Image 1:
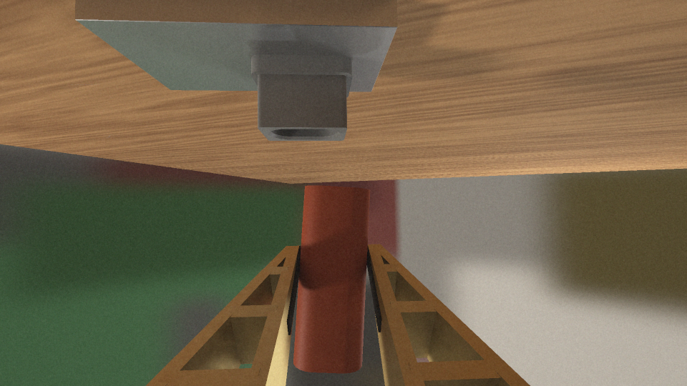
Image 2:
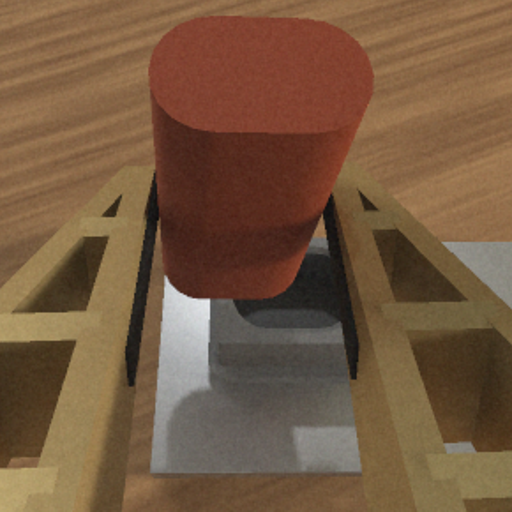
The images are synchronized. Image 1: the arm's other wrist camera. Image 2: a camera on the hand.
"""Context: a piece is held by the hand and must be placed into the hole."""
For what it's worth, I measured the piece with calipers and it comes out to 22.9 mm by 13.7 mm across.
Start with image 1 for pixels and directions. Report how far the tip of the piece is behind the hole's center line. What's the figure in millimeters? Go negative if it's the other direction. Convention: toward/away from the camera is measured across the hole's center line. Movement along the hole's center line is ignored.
-1

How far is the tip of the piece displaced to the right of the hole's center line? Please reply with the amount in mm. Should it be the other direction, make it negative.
11

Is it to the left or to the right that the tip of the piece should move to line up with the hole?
Left

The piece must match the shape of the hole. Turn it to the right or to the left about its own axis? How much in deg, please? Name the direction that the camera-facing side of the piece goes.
1° right

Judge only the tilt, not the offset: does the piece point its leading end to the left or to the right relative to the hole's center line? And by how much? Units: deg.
4° right

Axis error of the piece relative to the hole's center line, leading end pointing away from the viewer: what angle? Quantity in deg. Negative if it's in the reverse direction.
2

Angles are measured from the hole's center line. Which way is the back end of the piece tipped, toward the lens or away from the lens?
Toward the lens

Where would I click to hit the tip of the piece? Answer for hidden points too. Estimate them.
[337, 188]

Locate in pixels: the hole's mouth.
[304, 134]

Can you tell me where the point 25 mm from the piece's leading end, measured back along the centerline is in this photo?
[333, 260]

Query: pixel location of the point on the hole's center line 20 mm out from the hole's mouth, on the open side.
[305, 191]

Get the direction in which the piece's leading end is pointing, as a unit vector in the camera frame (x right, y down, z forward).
[0.05, -0.99, 0.09]

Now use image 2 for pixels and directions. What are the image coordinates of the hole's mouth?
[293, 288]

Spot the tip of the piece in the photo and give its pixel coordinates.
[231, 257]

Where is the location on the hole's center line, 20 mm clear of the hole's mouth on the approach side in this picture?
[299, 248]

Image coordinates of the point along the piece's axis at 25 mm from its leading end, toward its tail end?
[241, 198]

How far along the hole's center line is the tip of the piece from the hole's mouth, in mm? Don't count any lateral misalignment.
19 mm

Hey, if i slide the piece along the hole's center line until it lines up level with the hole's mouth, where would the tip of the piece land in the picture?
[233, 294]

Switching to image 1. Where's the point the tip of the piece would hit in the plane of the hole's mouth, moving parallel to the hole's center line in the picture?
[336, 133]
